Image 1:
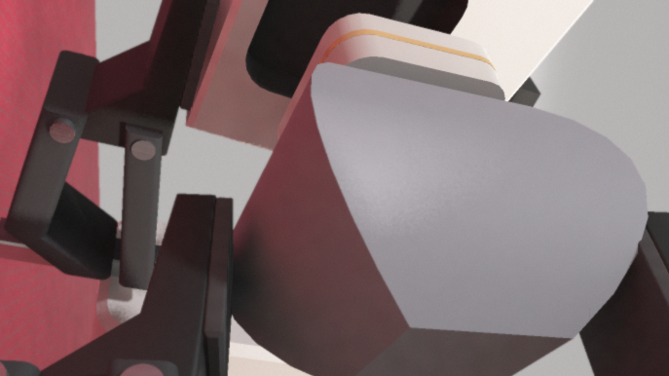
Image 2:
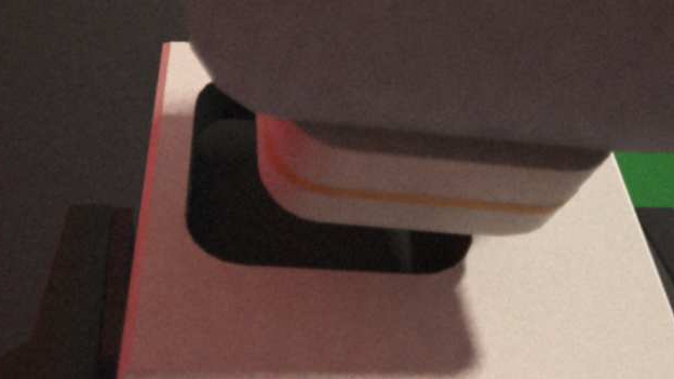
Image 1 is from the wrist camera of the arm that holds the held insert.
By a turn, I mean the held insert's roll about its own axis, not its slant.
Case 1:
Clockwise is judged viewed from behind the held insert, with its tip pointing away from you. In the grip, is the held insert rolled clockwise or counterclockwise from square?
Clockwise
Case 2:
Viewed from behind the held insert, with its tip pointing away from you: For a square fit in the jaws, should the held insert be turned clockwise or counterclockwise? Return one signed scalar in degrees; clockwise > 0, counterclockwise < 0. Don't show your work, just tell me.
-18
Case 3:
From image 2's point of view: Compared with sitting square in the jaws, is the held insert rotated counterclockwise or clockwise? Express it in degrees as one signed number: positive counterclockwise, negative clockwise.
-18
